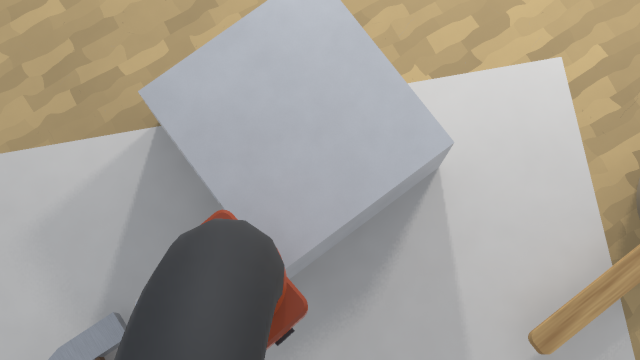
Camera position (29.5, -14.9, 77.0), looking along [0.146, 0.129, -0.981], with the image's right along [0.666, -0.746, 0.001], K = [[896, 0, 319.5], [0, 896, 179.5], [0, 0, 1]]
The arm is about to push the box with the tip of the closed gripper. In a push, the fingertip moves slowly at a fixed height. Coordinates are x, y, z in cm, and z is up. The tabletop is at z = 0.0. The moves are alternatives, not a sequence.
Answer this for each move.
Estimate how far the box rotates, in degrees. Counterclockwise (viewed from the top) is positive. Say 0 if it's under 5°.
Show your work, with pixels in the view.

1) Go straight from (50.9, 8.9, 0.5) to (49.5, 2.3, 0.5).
Center of mass: (296, 131)
Path: (279, 0) to (324, 57)
Looking along the push, its line passes 6.6 cm left of the center of mass.
Pushing on the left turns it clockwise.
Answer: -17

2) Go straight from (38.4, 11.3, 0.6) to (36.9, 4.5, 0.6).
Center of mass: (296, 131)
Path: (165, 82) to (210, 143)
Looking along the push, its line passes 6.2 cm right of the center of mass.
Pushing on the right turns it counterclockwise.
Answer: 18

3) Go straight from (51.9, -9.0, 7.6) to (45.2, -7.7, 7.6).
Center of mass: (296, 131)
Path: (449, 97) to (381, 146)
Looking along the push, its line passes 5.8 cm left of the center of mass.
Pushing on the left turns it clockwise.
Answer: -13
